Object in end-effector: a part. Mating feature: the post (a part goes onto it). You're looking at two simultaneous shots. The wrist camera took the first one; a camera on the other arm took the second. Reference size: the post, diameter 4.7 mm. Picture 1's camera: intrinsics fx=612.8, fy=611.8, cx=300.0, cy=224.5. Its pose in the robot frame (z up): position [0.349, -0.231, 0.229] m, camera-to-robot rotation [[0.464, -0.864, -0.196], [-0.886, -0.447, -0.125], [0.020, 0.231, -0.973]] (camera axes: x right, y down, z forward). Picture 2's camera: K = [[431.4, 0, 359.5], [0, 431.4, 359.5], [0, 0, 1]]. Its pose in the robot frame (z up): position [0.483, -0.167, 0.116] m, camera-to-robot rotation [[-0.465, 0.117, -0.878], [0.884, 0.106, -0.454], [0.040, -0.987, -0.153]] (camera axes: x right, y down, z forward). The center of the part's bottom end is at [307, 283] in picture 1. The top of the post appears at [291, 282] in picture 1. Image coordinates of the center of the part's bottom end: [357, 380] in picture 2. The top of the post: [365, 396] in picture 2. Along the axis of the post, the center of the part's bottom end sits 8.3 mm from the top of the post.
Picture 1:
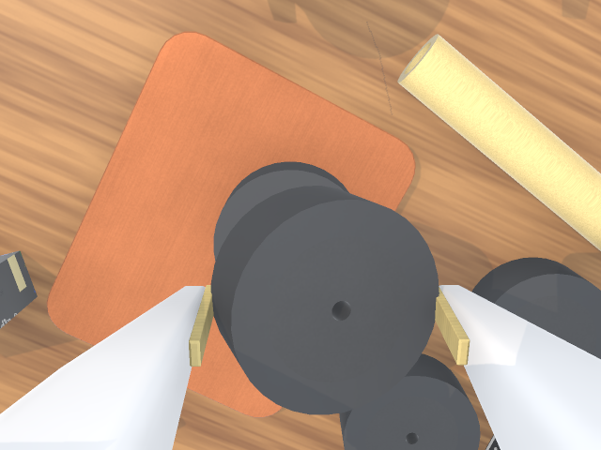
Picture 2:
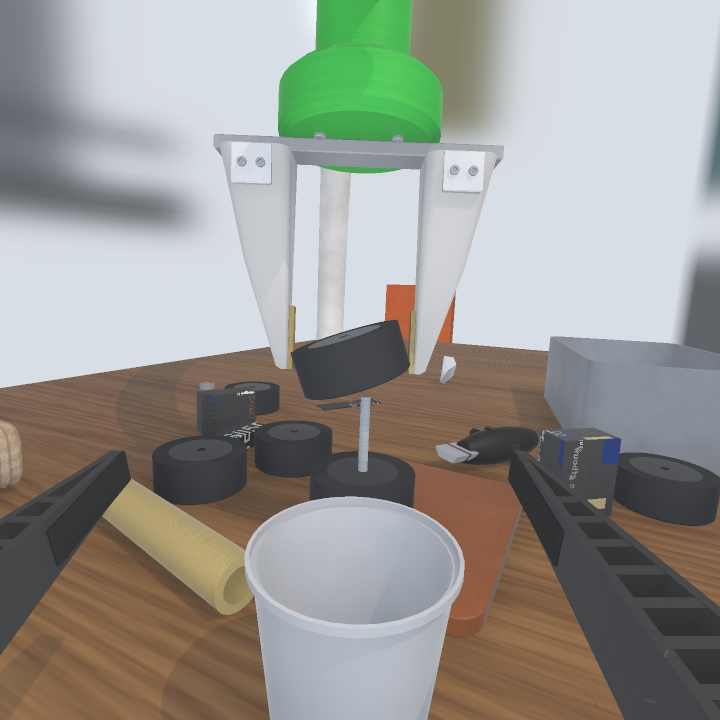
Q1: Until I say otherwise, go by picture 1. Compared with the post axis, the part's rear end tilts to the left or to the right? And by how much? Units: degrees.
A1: 19° right
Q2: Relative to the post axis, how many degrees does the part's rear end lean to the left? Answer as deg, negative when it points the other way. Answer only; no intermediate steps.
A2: -19
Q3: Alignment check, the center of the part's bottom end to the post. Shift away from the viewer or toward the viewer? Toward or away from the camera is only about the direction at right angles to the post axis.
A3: Away
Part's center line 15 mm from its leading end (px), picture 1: [330, 301]
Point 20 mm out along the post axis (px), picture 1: [291, 308]
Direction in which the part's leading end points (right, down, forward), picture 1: [-0.34, -0.21, 0.92]
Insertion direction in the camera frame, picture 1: [-0.02, -0.23, 0.97]
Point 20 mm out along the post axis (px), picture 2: [367, 355]
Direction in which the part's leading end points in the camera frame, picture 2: [0.29, 0.95, 0.16]
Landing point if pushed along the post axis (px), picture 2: [356, 397]
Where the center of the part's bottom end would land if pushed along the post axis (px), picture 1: [306, 273]
